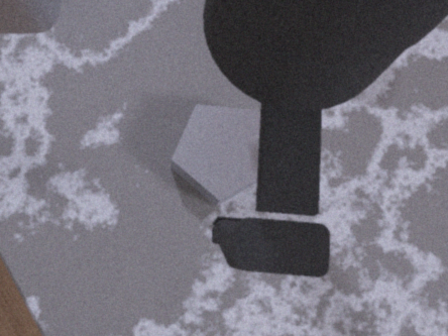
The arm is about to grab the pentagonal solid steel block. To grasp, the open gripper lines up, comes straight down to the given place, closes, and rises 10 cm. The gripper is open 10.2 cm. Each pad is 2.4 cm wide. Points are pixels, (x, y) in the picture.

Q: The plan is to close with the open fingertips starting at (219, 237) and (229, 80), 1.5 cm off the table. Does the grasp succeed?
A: Yes.
